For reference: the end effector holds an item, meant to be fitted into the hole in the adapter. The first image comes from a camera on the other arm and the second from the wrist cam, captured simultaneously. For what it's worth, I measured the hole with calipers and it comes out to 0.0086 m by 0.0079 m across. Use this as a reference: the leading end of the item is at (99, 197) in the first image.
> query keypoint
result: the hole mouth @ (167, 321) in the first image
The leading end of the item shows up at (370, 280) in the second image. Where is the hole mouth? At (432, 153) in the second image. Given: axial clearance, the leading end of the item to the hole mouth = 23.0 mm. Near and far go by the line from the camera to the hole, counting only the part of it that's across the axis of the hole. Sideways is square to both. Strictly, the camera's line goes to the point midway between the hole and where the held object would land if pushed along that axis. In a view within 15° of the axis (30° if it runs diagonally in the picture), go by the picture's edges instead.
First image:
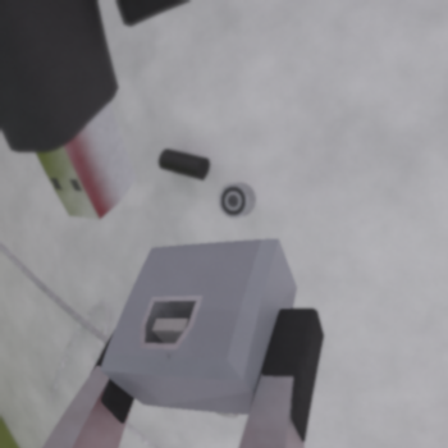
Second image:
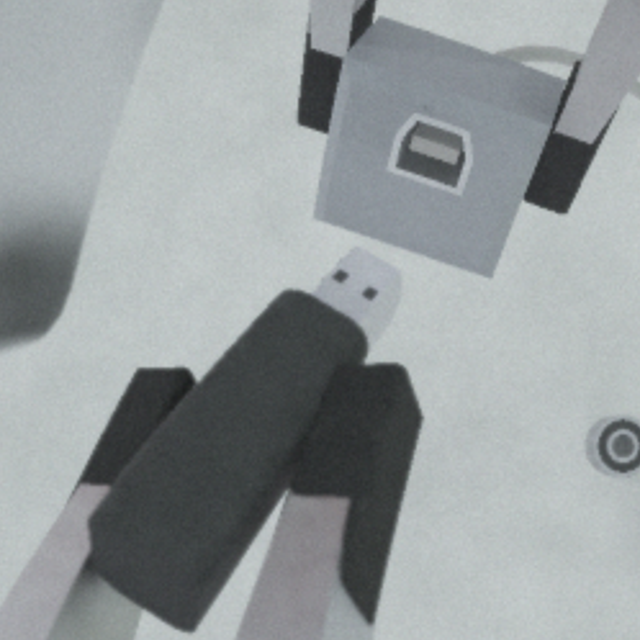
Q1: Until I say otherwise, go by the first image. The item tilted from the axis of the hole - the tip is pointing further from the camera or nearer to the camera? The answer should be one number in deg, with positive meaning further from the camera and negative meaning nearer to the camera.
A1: 10.0
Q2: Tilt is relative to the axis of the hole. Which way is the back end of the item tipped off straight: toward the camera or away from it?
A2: The back end is tipped toward the camera.
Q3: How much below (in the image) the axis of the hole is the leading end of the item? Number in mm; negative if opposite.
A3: -2
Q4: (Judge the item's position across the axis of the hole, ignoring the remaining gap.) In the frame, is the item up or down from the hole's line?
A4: It's up from the line in the frame.
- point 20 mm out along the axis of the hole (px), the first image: (99, 230)
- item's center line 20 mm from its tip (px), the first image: (42, 54)
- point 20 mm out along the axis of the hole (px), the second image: (386, 246)
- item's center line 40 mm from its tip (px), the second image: (155, 558)
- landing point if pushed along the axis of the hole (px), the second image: (425, 169)
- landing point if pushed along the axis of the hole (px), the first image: (174, 307)
